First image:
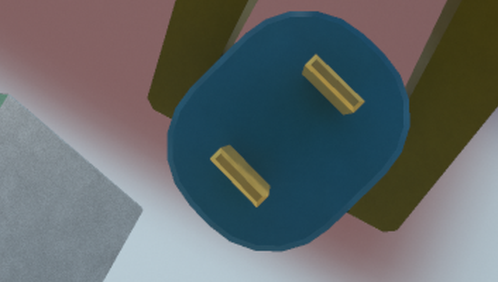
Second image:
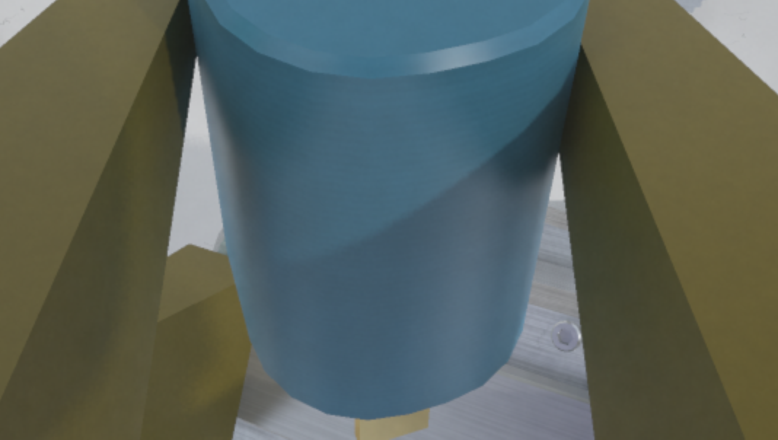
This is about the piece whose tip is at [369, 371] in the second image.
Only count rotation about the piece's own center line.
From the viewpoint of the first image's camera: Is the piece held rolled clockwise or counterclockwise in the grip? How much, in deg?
clockwise, 17.8°
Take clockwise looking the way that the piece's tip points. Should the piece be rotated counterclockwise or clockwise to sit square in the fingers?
clockwise
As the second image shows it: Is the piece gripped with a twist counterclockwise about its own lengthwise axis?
yes
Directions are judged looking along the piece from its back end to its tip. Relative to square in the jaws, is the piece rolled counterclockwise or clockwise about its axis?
counterclockwise
